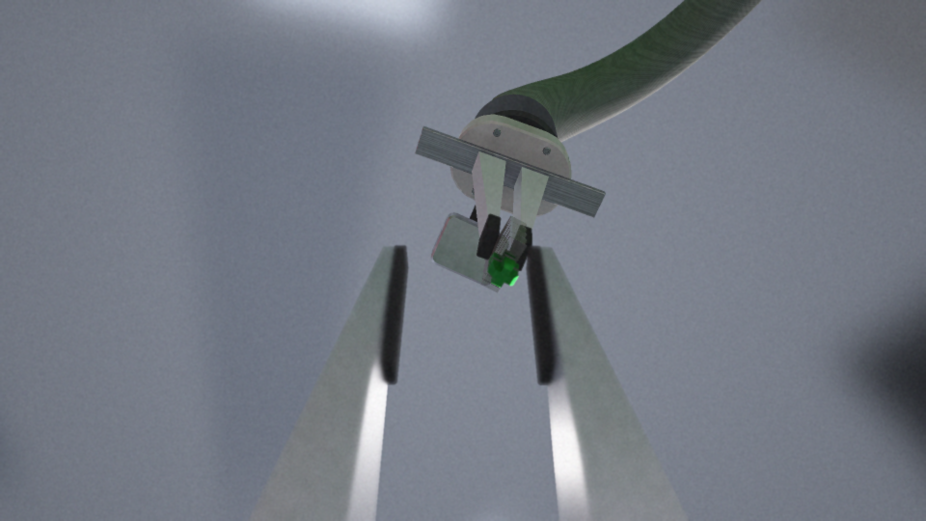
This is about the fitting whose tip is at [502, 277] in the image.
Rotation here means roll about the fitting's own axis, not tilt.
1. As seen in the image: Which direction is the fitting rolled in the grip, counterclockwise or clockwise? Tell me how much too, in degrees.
Clockwise, 9°
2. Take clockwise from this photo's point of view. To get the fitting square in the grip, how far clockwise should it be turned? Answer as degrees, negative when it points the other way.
-9
